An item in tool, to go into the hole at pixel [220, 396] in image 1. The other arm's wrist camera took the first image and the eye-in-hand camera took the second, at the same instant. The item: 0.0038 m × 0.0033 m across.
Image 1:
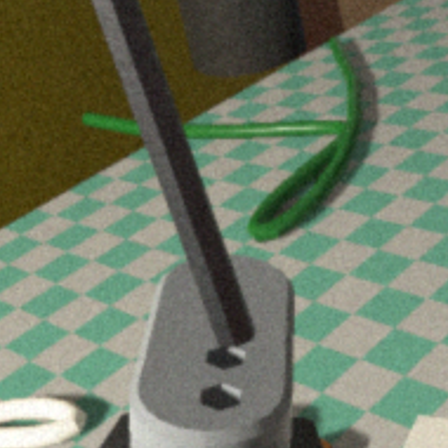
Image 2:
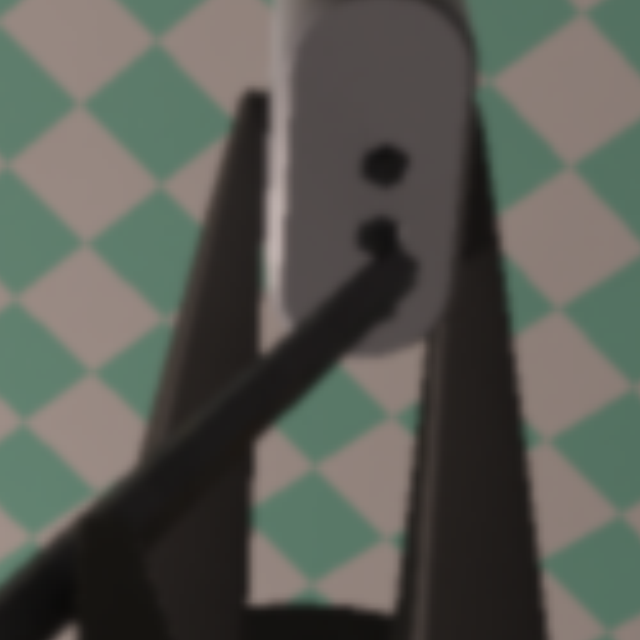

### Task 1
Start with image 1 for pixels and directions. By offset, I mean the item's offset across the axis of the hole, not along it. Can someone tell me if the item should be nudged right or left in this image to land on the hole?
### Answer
It should be nudged left.

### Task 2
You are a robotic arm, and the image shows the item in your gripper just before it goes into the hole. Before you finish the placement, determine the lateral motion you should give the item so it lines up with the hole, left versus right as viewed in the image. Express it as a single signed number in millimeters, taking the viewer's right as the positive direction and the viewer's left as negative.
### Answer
-2 mm

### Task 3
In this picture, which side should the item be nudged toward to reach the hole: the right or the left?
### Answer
It should be nudged toward the left.

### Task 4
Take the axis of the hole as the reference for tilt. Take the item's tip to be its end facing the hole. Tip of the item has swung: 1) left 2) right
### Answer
2

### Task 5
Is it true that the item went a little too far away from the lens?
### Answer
Yes

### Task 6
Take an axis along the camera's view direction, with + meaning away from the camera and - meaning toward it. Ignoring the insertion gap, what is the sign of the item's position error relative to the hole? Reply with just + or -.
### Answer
+

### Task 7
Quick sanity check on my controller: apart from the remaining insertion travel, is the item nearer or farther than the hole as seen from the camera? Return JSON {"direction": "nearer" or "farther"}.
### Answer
{"direction": "farther"}

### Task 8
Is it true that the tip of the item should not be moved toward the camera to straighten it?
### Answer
Yes

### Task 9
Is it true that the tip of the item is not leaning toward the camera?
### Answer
No

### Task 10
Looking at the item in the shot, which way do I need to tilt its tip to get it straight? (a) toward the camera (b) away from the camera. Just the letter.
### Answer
b
